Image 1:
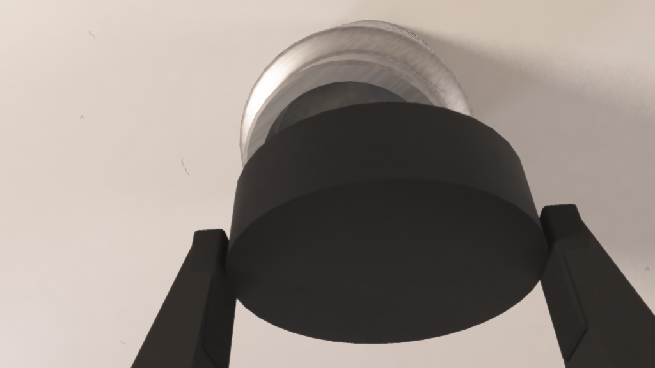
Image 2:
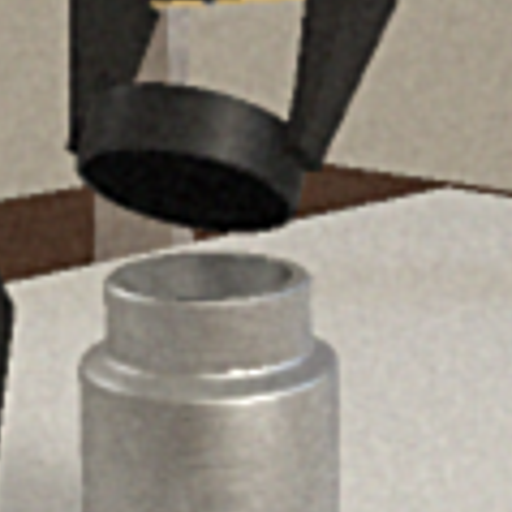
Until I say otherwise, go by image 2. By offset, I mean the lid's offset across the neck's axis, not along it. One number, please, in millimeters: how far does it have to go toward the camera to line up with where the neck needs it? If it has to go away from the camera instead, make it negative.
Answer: +5.7 mm
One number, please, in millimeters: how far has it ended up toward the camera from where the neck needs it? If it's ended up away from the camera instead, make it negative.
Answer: -5.7 mm
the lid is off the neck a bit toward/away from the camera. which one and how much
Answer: away, 5.7 mm
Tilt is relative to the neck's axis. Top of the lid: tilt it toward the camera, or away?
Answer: Toward
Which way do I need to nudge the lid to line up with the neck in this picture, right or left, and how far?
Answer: Right, 5.5 mm
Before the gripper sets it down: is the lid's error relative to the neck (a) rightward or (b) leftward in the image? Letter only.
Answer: b
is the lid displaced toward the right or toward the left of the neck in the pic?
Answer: toward the left
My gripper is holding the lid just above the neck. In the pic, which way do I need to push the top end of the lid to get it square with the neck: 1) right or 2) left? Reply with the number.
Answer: 2
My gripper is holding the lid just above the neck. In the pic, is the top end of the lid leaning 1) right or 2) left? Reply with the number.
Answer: 1
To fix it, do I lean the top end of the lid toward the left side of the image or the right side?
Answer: Left side
